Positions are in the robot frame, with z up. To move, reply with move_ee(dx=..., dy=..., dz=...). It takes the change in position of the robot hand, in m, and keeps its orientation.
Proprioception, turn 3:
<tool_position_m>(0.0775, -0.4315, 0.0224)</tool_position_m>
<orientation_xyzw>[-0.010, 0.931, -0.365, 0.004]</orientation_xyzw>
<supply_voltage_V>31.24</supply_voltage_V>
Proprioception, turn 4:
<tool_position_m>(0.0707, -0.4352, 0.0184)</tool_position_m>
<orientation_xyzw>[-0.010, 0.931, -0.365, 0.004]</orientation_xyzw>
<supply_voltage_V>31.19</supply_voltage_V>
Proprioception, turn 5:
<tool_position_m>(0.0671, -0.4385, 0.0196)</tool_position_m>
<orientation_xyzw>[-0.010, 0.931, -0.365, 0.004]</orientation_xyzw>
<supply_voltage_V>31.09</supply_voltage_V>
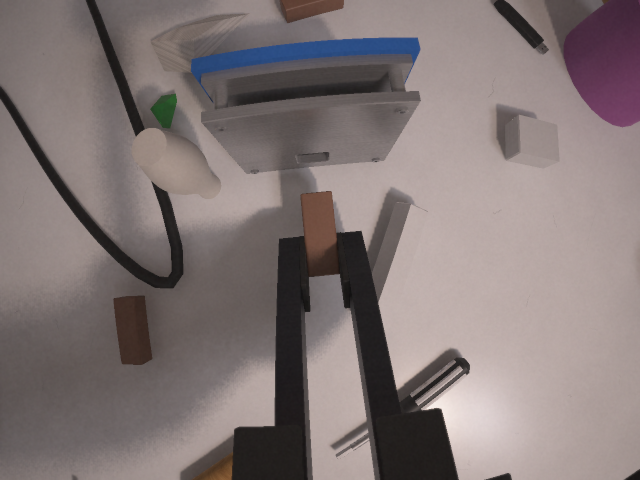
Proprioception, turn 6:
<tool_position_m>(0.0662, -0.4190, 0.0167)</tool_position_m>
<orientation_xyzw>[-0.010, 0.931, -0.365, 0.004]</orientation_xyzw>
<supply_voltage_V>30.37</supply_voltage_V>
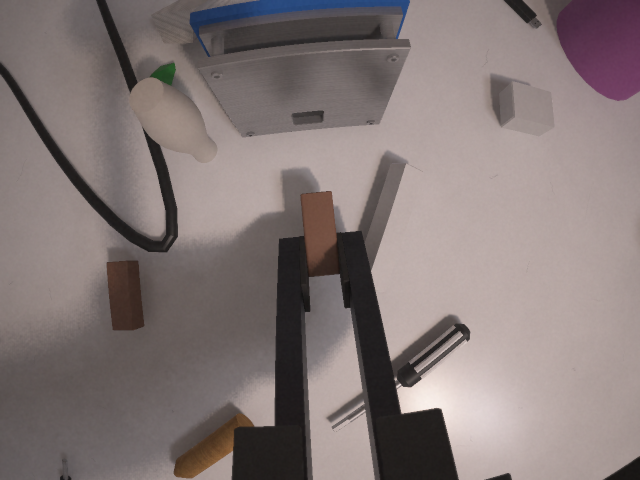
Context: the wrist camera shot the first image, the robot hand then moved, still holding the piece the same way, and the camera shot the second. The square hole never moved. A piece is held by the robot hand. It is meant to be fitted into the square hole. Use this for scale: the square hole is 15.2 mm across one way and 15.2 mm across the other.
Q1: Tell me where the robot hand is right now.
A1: (0.0662, -0.4190, 0.0167)
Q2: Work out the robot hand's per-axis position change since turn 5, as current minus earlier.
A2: (-0.0009, 0.0195, -0.0029)
